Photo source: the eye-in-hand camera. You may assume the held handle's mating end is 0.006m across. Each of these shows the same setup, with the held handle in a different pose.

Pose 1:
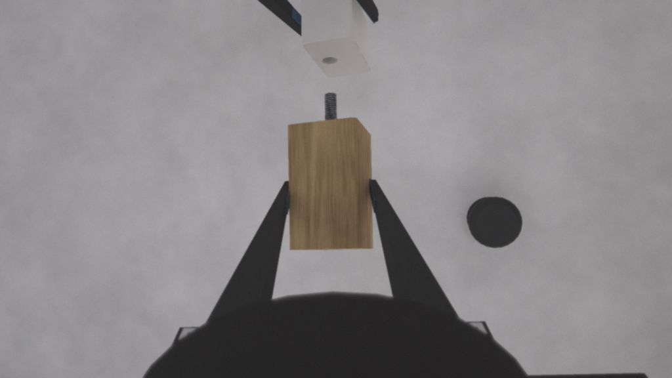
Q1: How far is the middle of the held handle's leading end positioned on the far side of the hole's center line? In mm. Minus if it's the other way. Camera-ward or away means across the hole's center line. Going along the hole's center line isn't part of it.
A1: 0.0
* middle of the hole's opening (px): [329, 60]
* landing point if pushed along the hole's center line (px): [329, 60]

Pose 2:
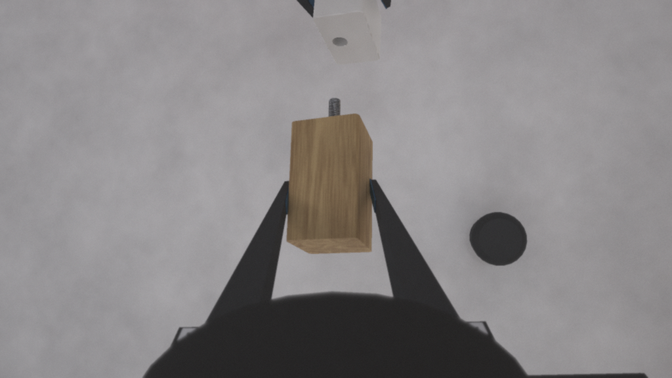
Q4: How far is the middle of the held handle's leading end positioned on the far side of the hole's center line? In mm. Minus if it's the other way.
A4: 10.6
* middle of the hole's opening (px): [339, 42]
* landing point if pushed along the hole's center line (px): [338, 54]

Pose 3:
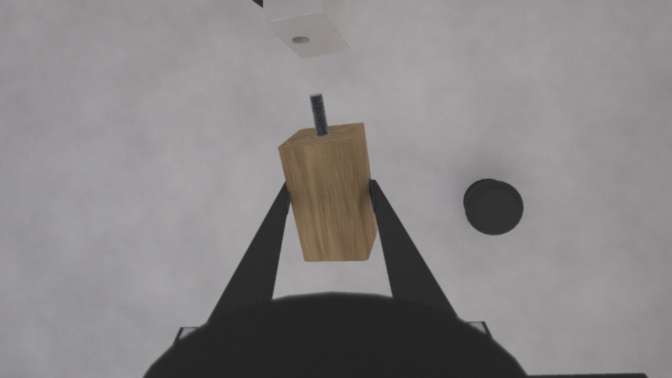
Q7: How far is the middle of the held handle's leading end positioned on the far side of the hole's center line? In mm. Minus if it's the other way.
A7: 9.5
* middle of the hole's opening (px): [300, 40]
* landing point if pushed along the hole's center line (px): [313, 49]

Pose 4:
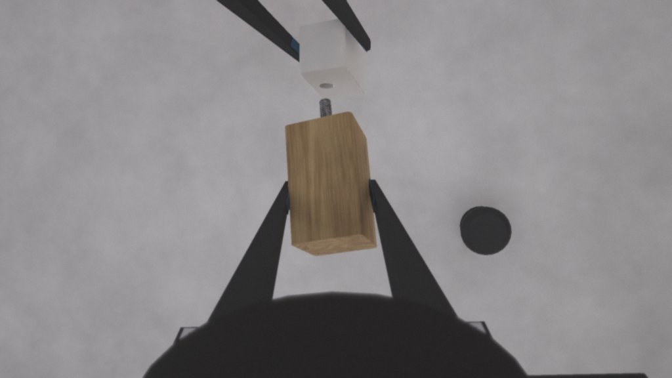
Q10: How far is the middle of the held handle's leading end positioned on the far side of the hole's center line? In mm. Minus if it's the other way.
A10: -10.5
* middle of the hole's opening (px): [326, 86]
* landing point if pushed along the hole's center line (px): [324, 77]

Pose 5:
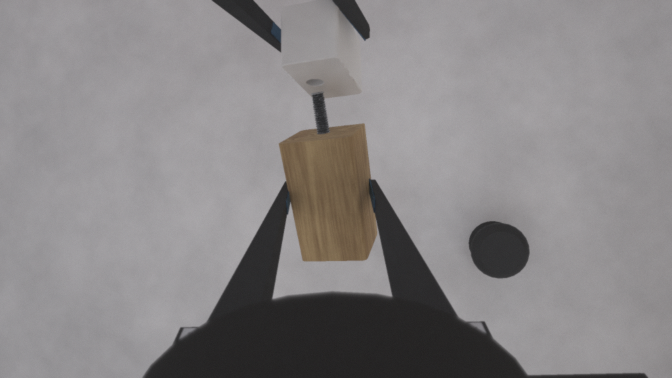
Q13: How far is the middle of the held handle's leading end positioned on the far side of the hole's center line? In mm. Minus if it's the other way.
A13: 3.3
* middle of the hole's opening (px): [315, 82]
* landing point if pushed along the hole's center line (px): [317, 85]

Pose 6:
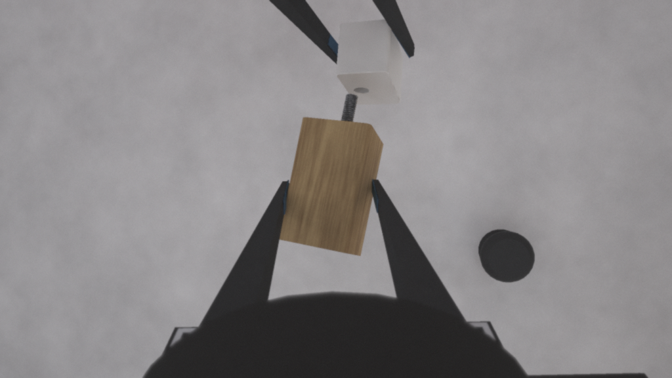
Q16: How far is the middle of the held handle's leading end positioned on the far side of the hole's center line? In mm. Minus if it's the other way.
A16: -3.6
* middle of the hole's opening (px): [361, 90]
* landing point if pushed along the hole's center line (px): [352, 87]

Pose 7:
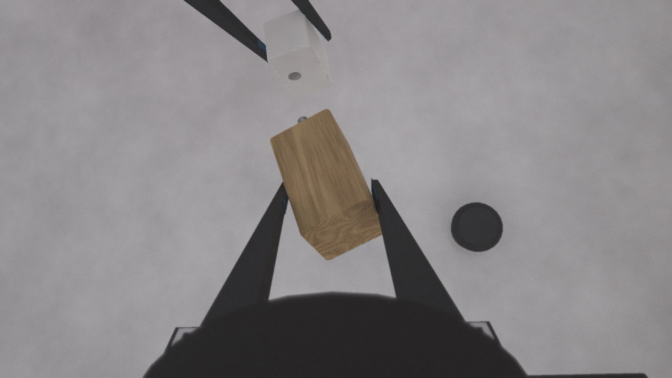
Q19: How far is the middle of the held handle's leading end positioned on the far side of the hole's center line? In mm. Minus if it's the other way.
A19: -1.2
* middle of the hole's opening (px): [294, 76]
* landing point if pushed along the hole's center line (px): [296, 75]

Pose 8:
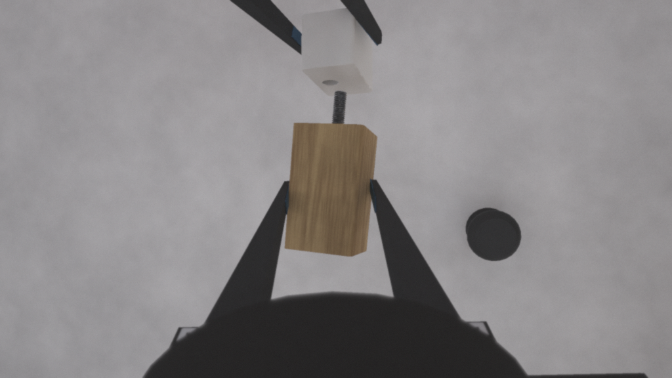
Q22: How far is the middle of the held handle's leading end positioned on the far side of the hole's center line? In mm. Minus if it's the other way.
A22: -1.0
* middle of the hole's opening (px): [330, 82]
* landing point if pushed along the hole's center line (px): [340, 82]
